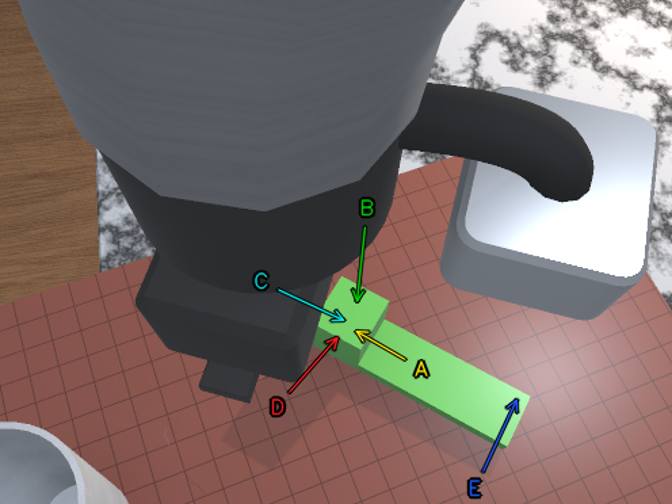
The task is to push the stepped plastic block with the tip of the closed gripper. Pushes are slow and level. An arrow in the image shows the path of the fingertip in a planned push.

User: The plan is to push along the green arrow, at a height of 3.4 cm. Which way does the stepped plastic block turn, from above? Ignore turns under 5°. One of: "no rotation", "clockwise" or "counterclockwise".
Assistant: counterclockwise
